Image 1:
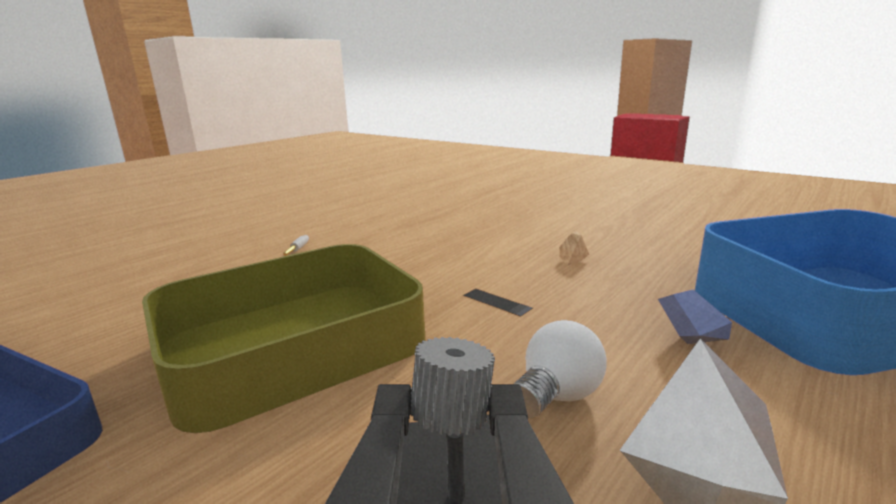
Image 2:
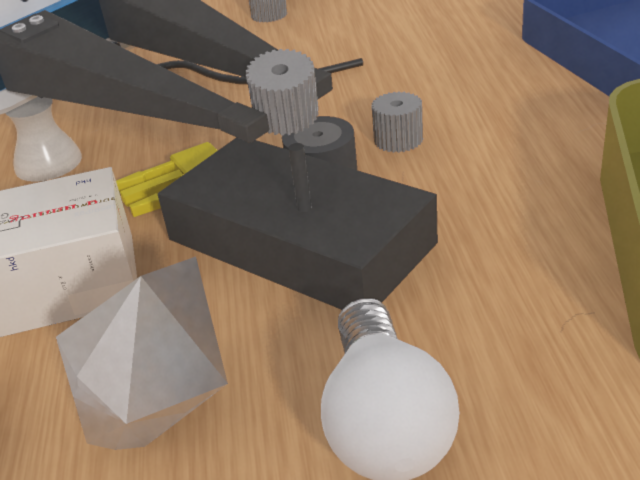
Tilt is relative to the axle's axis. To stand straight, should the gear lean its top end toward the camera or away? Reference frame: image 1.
toward
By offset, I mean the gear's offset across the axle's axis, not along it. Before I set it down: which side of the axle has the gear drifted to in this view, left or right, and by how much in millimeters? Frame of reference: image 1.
Left, 2 millimeters
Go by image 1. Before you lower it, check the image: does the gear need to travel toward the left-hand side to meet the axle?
No
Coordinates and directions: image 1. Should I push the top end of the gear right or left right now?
Left
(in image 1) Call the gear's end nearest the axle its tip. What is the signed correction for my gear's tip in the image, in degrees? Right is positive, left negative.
8.0°
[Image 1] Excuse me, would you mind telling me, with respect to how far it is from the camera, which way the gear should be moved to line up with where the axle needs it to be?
Farther from the camera
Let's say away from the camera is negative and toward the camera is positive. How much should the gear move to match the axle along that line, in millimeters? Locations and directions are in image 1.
-5 mm
